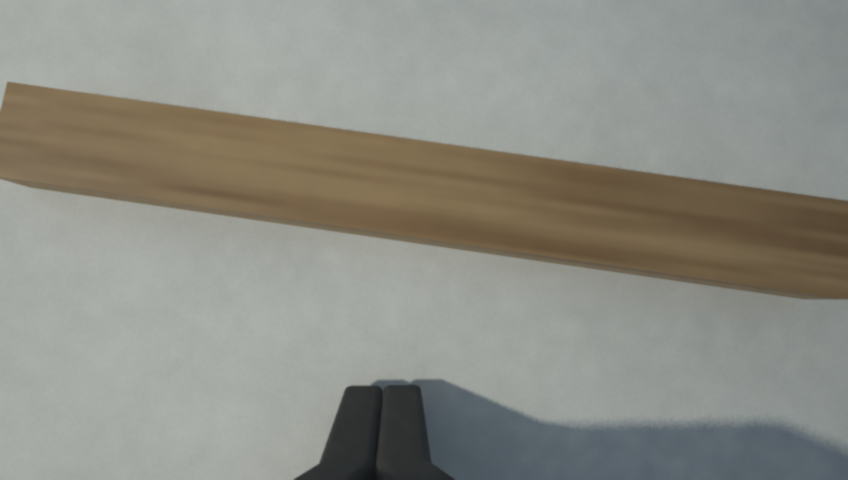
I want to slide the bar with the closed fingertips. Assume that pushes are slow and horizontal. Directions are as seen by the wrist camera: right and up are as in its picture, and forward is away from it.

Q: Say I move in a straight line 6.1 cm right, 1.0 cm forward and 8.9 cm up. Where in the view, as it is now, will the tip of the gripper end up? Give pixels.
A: (626, 42)

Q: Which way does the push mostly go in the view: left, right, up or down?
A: up

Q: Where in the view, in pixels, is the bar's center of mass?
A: (420, 194)

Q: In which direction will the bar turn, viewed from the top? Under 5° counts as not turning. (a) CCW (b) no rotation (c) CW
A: a

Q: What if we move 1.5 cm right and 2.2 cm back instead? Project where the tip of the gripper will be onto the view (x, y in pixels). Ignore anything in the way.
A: (452, 437)

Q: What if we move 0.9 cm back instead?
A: (380, 416)
